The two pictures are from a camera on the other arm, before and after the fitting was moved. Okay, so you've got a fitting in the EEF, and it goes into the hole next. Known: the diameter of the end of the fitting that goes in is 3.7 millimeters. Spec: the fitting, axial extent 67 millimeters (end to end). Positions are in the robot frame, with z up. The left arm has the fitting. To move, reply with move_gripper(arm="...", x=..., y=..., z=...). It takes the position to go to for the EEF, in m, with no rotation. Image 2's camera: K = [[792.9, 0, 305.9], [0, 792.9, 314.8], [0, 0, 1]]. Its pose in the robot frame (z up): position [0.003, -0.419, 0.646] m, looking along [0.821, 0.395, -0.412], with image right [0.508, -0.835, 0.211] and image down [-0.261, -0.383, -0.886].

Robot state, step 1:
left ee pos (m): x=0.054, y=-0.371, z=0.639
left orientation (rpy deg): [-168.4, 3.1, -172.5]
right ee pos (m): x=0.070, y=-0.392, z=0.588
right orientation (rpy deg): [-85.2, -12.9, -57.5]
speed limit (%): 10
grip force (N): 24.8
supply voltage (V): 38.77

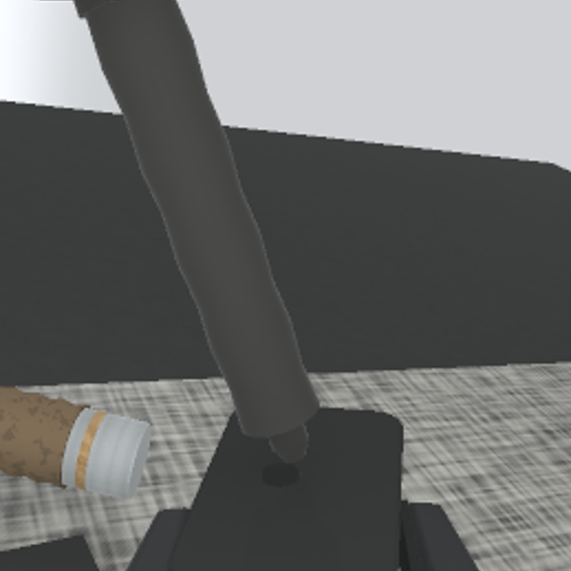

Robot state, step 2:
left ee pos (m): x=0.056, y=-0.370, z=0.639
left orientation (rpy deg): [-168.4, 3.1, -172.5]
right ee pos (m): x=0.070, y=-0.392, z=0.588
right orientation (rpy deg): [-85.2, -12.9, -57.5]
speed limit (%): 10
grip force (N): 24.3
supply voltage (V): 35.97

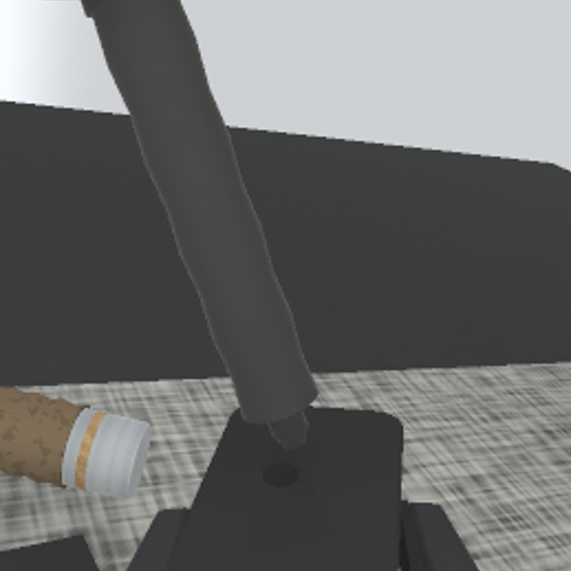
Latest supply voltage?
35.97 V

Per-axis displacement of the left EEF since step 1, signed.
x=0.002, y=0.001, z=0.000

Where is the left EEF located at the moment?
x=0.056, y=-0.370, z=0.639
